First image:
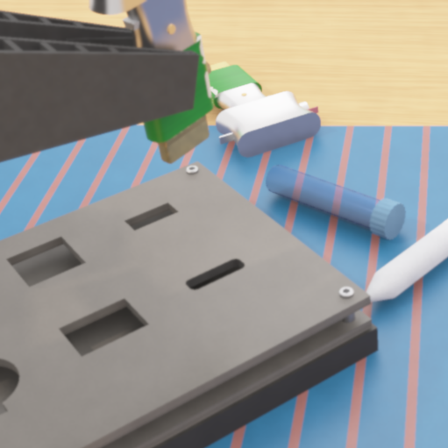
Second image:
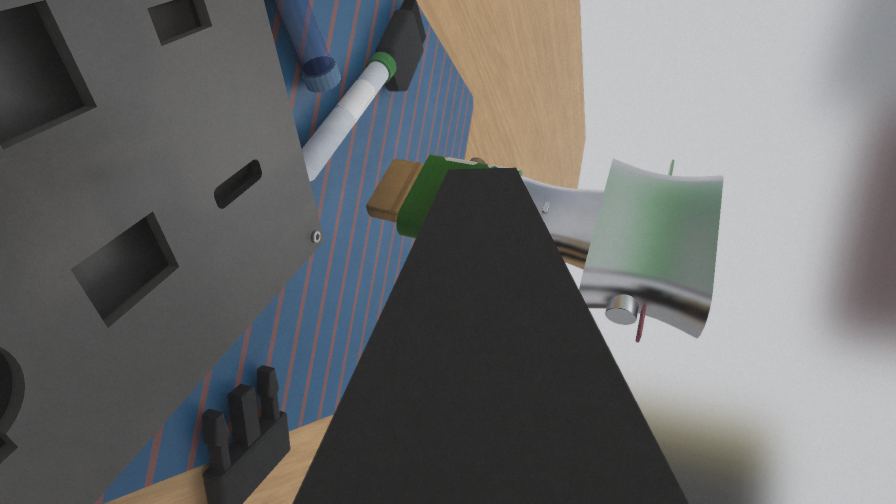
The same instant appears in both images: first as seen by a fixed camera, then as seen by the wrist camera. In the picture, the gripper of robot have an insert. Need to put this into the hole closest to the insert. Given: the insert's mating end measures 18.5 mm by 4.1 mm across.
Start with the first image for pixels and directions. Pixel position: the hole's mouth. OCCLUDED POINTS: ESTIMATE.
[215, 274]
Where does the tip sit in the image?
[186, 148]
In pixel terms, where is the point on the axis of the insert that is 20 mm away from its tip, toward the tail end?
[174, 92]
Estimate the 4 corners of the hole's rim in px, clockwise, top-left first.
[182, 282], [236, 257], [247, 266], [193, 291]
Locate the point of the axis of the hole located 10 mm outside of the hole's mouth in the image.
[211, 250]
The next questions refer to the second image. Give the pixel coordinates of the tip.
[381, 186]
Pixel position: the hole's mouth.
[239, 183]
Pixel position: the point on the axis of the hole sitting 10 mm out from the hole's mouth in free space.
[268, 186]
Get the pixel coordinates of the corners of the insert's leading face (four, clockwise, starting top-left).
[393, 158], [396, 168], [369, 216], [365, 206]
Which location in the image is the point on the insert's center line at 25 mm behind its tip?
[472, 204]
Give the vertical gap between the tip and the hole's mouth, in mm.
46.6 mm
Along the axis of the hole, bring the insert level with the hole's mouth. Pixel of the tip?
[233, 169]
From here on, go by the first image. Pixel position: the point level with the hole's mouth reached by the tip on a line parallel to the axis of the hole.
[207, 268]
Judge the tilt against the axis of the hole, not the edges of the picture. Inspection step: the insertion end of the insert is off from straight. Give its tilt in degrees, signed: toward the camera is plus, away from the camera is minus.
-4°
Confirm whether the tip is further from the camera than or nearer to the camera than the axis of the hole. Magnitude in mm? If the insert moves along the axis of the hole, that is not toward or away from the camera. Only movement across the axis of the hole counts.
further, 4.1 mm
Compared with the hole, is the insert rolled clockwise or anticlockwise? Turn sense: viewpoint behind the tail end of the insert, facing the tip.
anticlockwise
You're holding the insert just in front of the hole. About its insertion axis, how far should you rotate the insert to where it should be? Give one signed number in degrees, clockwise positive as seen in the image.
+16°
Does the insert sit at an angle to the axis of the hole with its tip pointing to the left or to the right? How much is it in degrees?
right, 1 deg
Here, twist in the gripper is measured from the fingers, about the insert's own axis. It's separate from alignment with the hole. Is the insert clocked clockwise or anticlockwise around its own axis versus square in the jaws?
anticlockwise
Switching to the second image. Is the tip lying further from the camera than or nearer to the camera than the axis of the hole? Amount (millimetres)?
nearer, 2.9 mm
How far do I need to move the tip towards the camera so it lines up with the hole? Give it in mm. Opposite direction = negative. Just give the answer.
-2.9
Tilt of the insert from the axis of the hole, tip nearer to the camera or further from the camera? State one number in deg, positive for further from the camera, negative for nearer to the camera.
1
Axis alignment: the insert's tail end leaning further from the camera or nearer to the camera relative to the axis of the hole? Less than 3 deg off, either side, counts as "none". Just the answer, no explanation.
none
